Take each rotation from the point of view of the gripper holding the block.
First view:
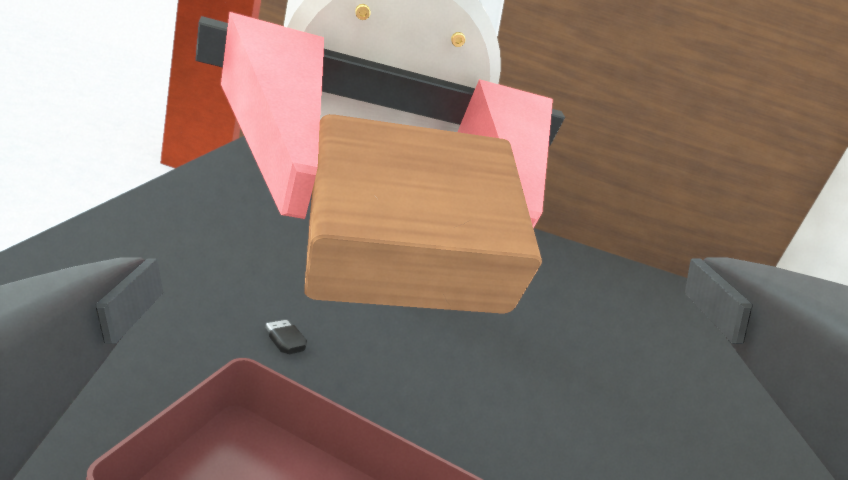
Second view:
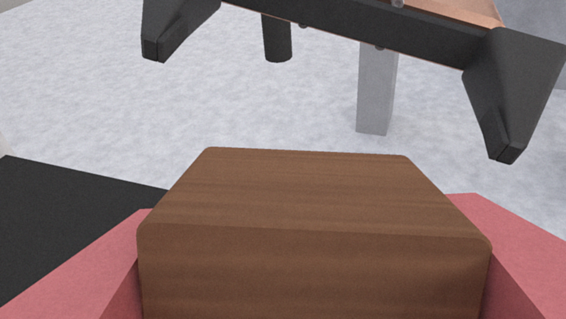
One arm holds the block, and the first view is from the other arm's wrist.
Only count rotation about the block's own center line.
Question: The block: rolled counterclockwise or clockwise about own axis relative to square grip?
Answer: Clockwise
